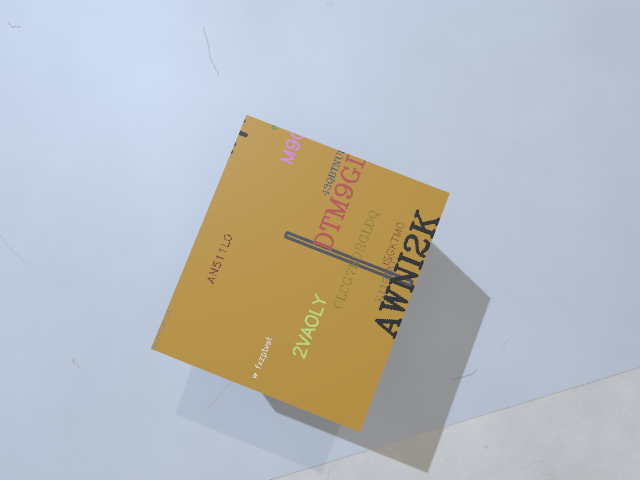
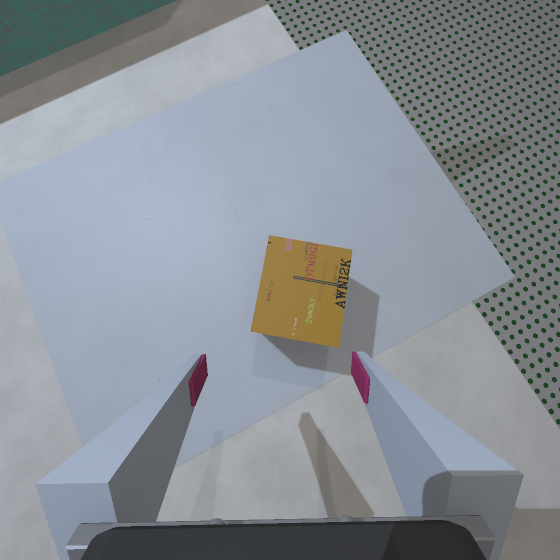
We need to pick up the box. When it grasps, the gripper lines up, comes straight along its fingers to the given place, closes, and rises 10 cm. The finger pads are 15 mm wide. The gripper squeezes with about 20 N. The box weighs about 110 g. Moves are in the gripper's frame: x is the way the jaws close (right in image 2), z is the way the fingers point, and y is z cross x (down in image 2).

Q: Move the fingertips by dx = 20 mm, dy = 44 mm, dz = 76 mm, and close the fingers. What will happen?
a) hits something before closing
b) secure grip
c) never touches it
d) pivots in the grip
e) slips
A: c

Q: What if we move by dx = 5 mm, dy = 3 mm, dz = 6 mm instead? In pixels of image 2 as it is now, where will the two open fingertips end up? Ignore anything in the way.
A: [218, 363] and [356, 361]

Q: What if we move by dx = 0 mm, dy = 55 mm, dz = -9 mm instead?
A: [210, 448] and [350, 446]

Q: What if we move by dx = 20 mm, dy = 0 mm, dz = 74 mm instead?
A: [251, 316] and [351, 314]

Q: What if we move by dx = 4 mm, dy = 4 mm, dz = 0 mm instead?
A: [214, 370] and [357, 368]

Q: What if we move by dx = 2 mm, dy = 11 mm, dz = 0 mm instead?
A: [211, 380] and [352, 378]

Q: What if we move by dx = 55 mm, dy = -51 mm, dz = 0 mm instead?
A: [297, 283] and [453, 281]

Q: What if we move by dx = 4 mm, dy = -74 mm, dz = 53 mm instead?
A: [221, 234] and [342, 232]

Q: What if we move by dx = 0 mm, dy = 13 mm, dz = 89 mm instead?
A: [232, 323] and [325, 322]
